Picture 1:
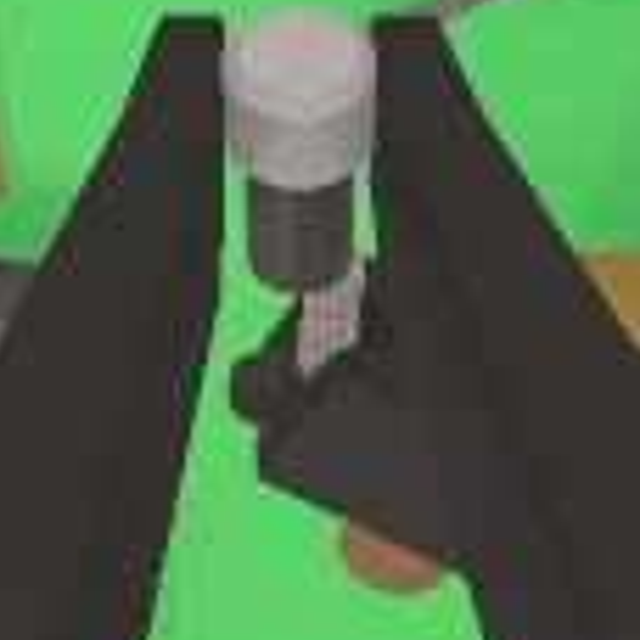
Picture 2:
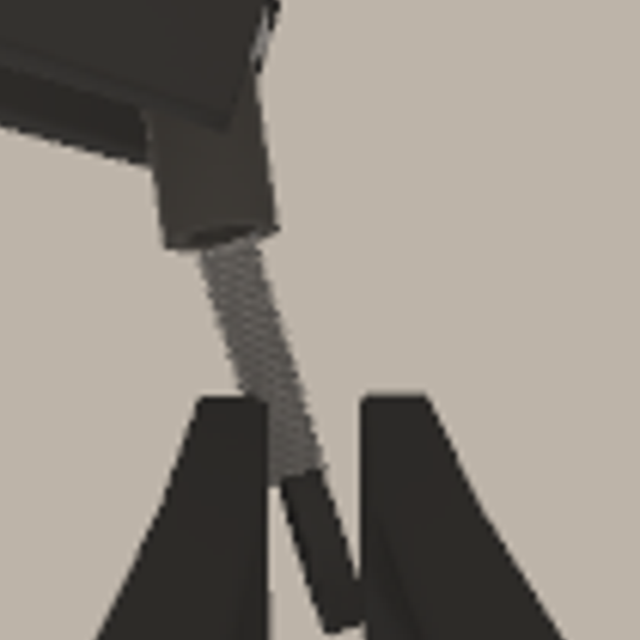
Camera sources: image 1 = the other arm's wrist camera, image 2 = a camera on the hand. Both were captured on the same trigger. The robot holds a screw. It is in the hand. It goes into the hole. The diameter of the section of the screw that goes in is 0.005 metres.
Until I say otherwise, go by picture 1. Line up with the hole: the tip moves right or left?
Left
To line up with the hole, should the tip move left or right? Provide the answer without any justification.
Left
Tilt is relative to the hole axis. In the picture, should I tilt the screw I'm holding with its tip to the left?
Yes
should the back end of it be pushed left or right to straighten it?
right
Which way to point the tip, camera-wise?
Away from the camera.
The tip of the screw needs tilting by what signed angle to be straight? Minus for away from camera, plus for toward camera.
-9°
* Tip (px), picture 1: (337, 264)
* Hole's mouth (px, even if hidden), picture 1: (299, 252)
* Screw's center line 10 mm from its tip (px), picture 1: (329, 321)
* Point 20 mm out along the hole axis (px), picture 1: (299, 394)
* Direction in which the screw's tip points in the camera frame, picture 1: [0.04, -0.60, -0.80]
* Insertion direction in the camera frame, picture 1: [-0.01, -0.72, -0.69]
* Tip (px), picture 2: (226, 249)
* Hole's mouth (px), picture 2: (220, 236)
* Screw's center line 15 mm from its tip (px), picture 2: (286, 440)
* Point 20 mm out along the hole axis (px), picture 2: (258, 495)
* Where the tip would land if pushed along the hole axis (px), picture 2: (223, 226)
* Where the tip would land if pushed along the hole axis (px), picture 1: (337, 251)
